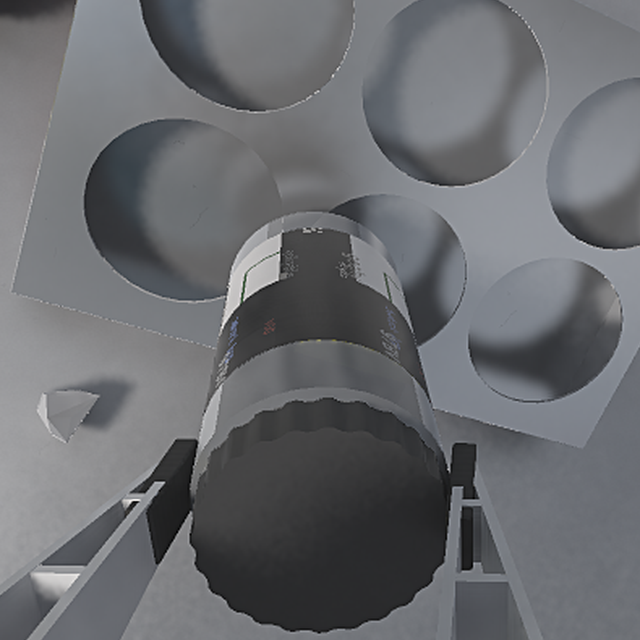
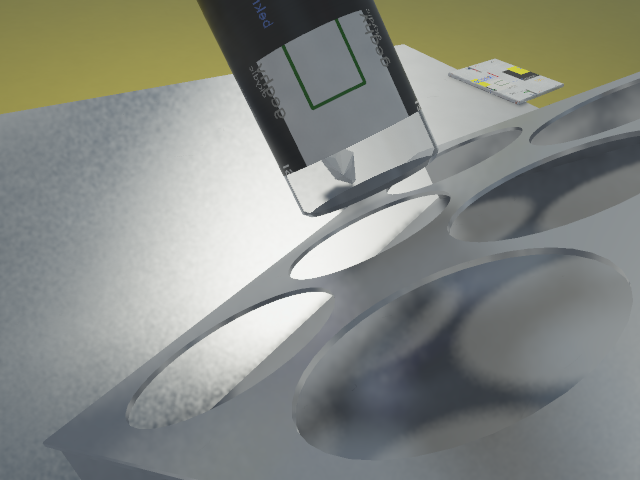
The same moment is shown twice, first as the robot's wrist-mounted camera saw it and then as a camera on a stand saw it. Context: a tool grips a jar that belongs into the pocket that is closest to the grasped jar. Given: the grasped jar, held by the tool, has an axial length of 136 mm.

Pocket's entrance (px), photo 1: (381, 279)
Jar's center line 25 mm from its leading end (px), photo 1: (317, 320)
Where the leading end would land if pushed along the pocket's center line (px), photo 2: (383, 209)
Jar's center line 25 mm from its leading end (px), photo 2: (343, 127)
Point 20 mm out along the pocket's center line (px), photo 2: (342, 183)

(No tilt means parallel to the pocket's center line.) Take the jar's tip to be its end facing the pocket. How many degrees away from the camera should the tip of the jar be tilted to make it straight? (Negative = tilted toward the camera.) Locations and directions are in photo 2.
3°

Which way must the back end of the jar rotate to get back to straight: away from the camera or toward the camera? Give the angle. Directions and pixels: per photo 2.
Toward the camera, 3°

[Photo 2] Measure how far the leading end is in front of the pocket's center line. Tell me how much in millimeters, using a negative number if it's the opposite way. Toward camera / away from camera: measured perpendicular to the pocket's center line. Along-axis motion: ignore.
-22.5

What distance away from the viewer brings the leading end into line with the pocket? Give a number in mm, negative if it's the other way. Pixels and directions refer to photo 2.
-22.5
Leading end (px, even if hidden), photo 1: (316, 290)

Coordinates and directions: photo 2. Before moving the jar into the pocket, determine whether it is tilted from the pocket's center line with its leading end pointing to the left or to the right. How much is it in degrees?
1 degree left

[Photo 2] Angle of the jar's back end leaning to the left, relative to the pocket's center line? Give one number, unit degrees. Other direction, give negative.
-1
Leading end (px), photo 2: (371, 185)
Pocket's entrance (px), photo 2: (366, 232)
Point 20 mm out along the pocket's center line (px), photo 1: (388, 301)
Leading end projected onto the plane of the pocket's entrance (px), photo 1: (314, 279)
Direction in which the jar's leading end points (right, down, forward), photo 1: [-0.17, -0.49, 0.86]

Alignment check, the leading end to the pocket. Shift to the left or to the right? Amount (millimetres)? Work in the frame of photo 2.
9.2 mm left

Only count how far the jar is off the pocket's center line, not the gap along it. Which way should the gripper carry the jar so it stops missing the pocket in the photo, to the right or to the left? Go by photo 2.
It should carry it to the left.

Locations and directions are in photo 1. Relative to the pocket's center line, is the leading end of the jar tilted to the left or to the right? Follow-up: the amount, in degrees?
3 degrees right

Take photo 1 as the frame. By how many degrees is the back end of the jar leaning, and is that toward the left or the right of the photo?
3°, toward the left.

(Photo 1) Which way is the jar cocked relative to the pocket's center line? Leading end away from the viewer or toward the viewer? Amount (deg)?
1 degree away
